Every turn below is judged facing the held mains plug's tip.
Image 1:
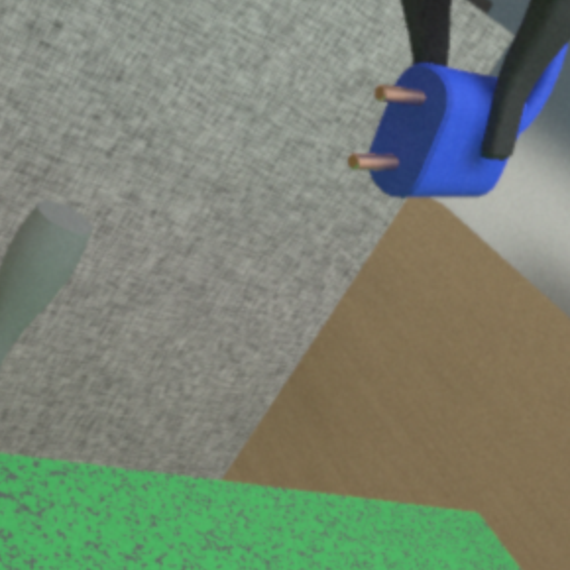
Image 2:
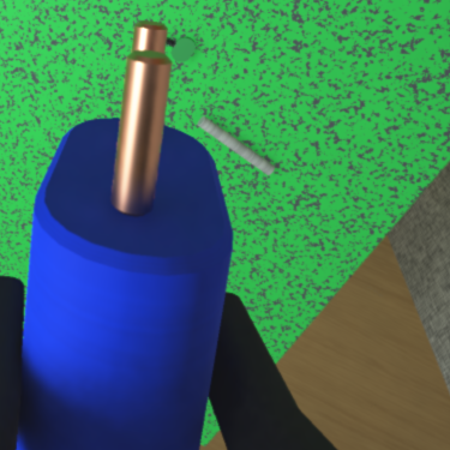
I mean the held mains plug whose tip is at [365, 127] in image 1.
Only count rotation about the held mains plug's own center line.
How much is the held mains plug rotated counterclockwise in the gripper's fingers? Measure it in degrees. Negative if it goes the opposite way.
-12
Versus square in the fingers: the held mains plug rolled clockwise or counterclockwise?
Clockwise
